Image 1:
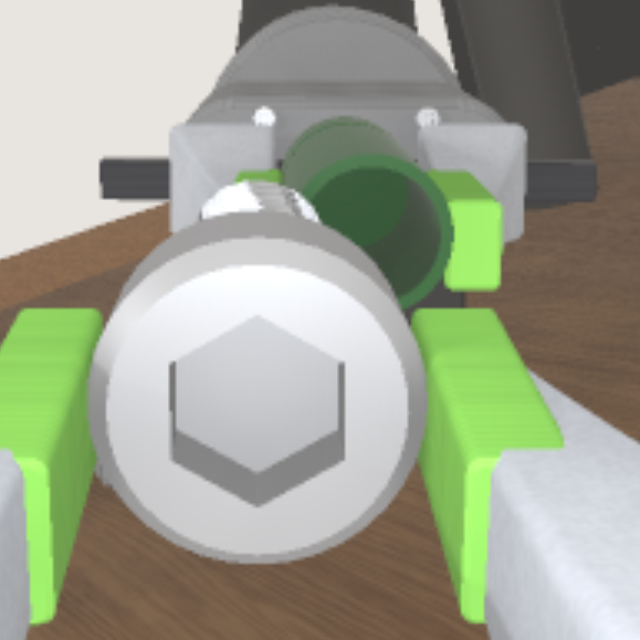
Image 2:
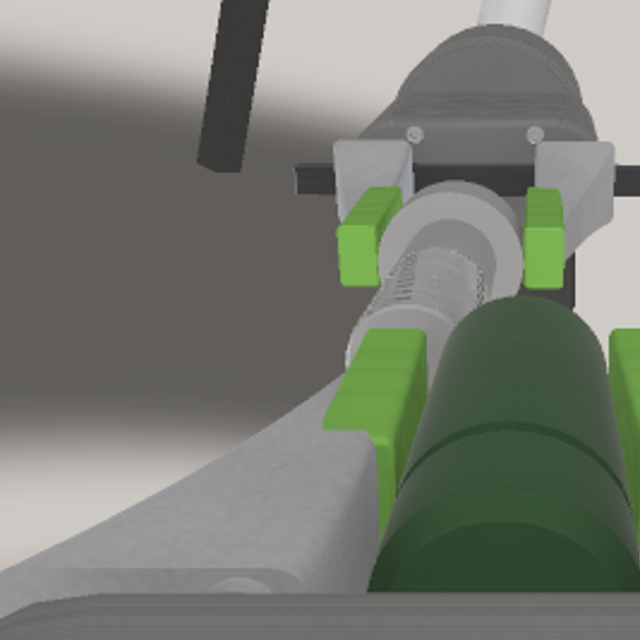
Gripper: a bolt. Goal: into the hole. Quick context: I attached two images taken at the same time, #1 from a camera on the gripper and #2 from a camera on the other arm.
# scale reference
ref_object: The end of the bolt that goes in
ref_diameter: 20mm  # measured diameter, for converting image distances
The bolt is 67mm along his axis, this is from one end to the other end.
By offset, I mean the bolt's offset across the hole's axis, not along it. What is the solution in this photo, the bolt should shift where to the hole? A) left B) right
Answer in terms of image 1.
B
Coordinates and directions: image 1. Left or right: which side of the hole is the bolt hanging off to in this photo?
left
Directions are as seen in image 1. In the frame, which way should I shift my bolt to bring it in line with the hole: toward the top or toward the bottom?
top
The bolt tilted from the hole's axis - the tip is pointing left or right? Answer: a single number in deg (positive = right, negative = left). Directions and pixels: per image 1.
0.0
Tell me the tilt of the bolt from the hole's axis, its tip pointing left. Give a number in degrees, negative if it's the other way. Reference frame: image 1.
0.0
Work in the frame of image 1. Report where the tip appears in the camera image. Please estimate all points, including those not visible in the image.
(257, 243)
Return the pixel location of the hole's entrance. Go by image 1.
(370, 236)
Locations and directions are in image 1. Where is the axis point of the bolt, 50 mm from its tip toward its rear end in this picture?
(257, 350)
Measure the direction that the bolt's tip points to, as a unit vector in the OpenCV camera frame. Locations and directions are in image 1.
[0.00, -0.14, 0.99]
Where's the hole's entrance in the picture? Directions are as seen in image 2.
(522, 375)
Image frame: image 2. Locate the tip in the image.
(408, 366)
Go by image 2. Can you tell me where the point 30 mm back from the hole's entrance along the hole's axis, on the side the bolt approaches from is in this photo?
(527, 305)
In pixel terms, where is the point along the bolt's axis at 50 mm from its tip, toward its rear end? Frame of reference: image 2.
(448, 267)
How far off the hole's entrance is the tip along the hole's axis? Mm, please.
0 mm
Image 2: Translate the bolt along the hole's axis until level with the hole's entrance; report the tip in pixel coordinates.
(408, 366)
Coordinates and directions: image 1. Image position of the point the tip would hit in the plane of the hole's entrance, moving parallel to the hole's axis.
(257, 243)
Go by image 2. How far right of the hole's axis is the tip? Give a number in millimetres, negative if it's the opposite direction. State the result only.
-17
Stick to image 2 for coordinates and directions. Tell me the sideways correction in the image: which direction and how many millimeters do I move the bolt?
Right, 17 mm
